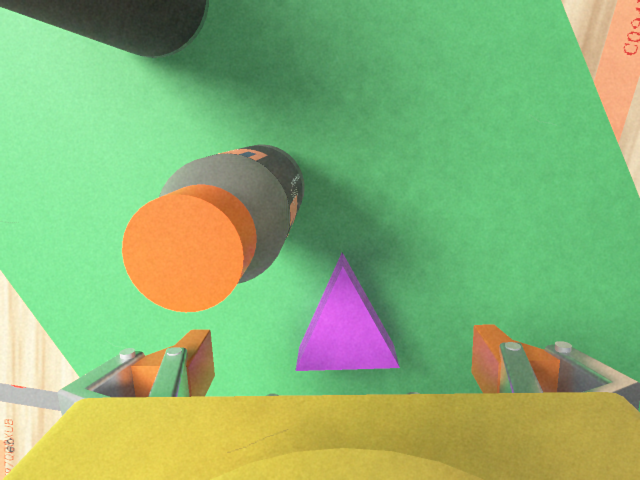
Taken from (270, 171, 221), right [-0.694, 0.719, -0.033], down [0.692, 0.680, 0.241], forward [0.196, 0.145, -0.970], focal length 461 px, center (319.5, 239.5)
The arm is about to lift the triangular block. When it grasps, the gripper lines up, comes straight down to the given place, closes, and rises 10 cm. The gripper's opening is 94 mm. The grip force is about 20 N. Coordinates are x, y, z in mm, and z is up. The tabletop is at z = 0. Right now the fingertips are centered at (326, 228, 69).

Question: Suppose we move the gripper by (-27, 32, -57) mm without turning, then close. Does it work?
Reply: No.
